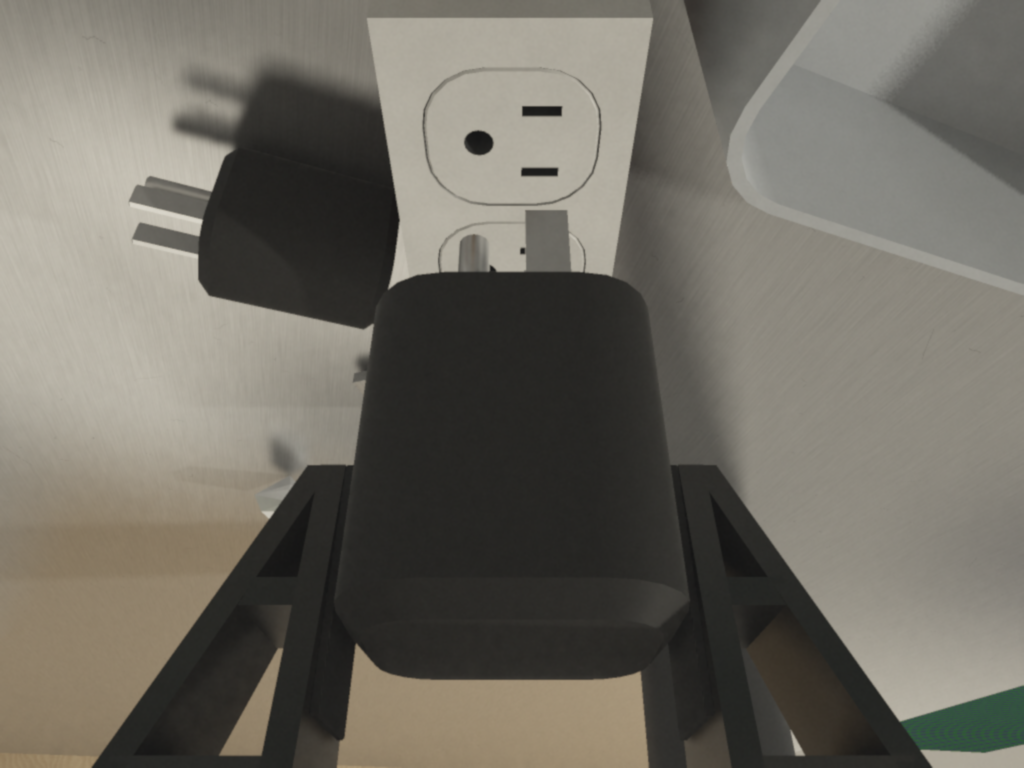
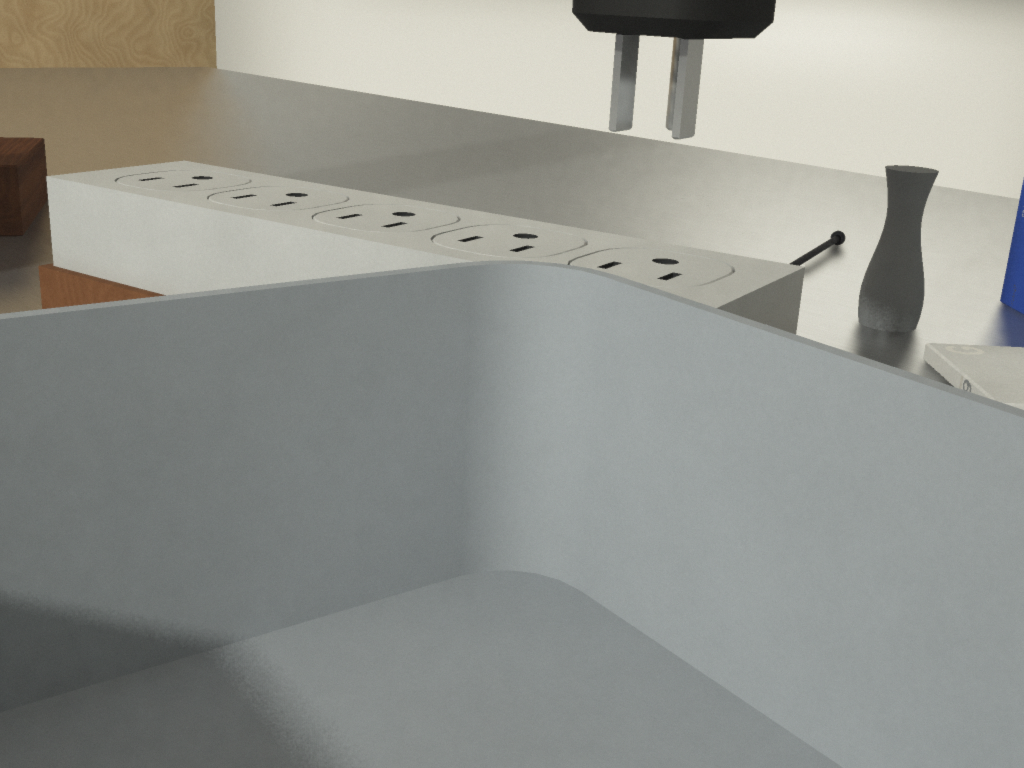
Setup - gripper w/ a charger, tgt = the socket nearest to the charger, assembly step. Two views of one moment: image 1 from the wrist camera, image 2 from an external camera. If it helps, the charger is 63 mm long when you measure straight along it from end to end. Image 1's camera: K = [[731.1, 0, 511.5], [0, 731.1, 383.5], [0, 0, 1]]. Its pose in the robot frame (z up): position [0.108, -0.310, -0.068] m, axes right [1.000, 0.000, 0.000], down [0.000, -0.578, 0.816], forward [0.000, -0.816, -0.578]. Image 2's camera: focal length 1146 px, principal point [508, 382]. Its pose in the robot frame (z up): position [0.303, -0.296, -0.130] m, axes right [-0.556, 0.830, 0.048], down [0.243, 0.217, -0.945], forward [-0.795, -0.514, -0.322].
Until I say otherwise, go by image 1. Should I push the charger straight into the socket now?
Yes. It's lined up and straight, so push it straight in.
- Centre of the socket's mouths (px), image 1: [511, 143]
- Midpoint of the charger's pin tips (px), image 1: [512, 243]
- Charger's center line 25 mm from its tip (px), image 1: [512, 370]
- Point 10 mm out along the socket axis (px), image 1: [511, 179]
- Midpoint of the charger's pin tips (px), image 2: [663, 132]
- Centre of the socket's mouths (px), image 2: [651, 266]
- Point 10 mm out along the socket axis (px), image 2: [656, 214]
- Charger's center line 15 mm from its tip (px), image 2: [671, 48]
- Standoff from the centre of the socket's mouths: 25.2 mm
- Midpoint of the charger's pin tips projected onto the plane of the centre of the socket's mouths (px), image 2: [651, 266]
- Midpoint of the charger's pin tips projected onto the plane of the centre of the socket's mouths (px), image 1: [511, 143]
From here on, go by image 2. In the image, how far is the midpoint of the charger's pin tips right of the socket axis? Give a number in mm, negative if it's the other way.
0.0
